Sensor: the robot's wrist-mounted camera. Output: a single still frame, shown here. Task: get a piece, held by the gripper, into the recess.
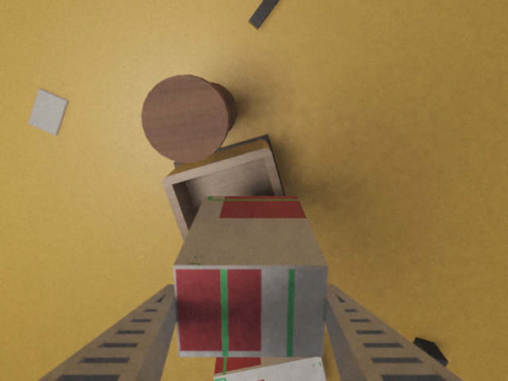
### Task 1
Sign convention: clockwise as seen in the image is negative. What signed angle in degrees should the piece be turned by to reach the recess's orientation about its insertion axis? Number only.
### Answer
16.5
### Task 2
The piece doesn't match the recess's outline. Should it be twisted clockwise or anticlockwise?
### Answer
anticlockwise
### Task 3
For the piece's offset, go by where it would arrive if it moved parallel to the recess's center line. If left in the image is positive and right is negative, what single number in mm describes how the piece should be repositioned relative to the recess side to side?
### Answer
+13.4 mm
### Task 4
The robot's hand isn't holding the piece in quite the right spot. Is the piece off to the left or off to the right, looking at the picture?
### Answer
It's off to the right.
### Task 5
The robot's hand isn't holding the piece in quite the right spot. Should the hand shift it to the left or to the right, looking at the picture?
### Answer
It should shift it to the left.
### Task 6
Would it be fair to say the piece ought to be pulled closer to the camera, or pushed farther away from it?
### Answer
pulled
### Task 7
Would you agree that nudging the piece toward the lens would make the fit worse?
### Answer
No
